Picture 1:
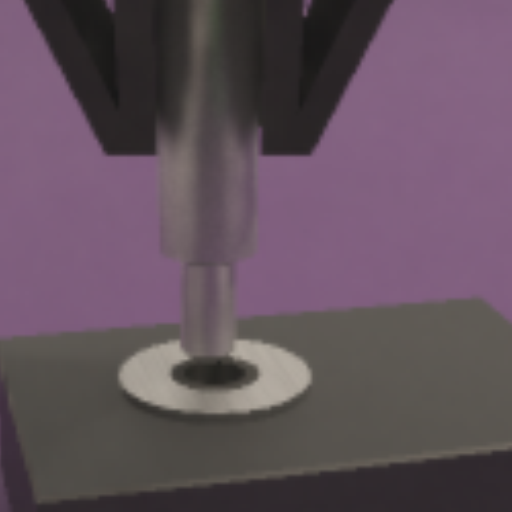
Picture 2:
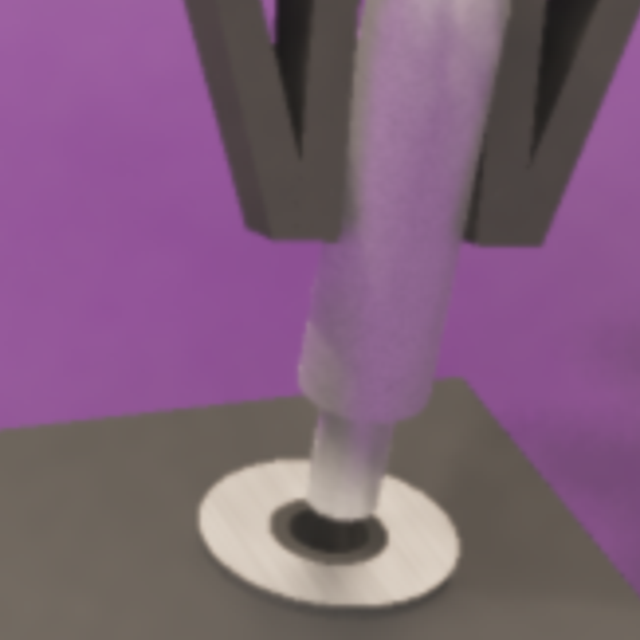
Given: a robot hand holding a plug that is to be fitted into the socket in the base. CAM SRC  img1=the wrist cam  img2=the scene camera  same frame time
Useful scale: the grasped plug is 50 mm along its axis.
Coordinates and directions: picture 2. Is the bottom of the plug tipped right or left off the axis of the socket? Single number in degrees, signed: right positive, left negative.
-1
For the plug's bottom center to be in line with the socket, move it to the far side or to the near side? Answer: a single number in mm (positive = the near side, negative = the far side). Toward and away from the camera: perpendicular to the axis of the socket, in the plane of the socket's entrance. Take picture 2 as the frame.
0.5
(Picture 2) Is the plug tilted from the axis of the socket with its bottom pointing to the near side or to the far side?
far side
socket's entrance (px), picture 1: (214, 373)
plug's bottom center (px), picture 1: (208, 355)
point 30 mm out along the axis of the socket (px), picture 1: (215, 79)
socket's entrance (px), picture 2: (328, 531)
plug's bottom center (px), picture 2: (340, 506)
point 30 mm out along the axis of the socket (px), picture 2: (390, 179)
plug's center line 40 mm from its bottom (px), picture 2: (431, 35)
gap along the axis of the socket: 2.1 mm
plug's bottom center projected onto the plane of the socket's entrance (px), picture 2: (336, 529)
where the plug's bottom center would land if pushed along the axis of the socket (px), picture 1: (208, 374)
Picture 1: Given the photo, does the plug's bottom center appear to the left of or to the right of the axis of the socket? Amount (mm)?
left, 0.6 mm
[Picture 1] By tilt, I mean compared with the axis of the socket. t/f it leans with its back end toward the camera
false
